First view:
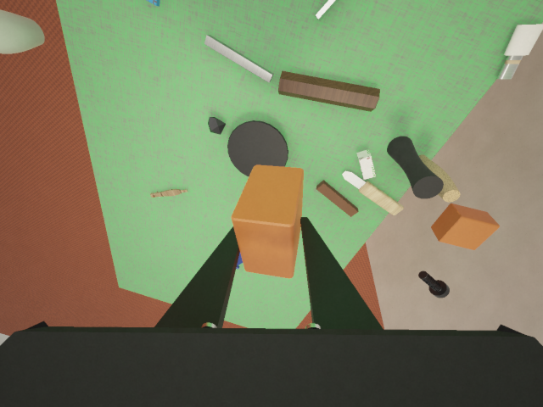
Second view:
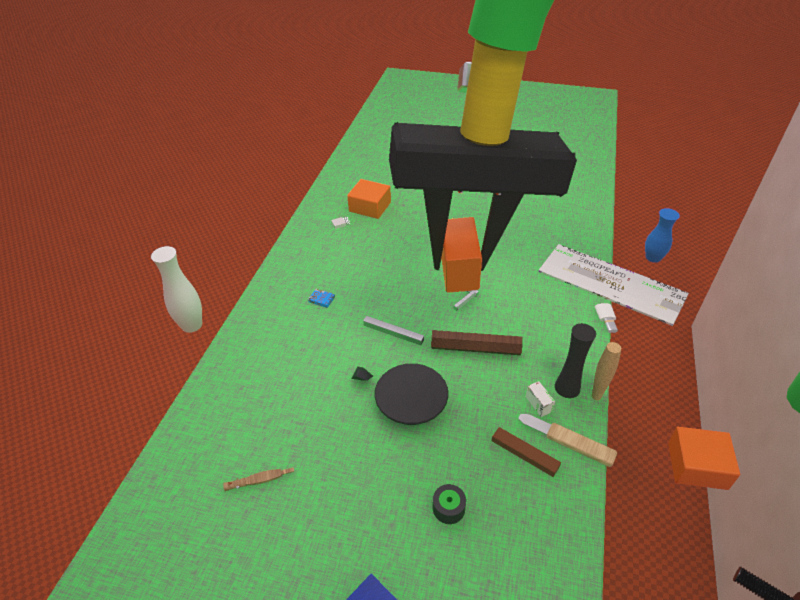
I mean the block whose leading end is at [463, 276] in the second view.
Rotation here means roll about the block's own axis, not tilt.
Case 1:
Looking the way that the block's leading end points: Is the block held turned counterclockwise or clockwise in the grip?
clockwise
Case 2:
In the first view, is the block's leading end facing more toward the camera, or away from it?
away
